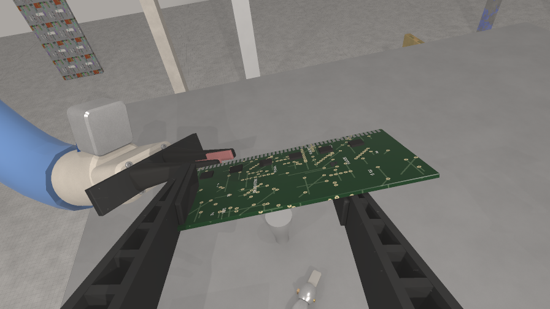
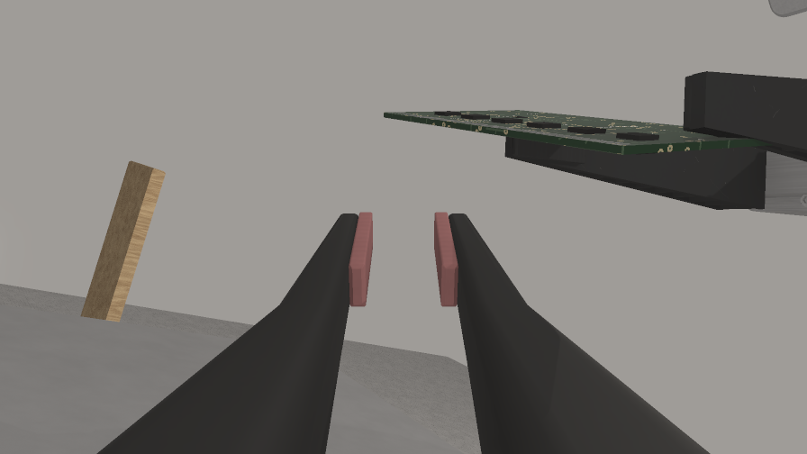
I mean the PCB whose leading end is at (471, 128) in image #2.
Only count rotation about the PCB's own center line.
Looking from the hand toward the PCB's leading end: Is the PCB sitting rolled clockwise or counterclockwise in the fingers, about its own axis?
Counterclockwise

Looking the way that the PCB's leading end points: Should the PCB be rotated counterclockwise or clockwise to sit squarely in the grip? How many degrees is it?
Clockwise, 12.2 deg

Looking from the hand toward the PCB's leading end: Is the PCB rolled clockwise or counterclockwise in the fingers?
Counterclockwise
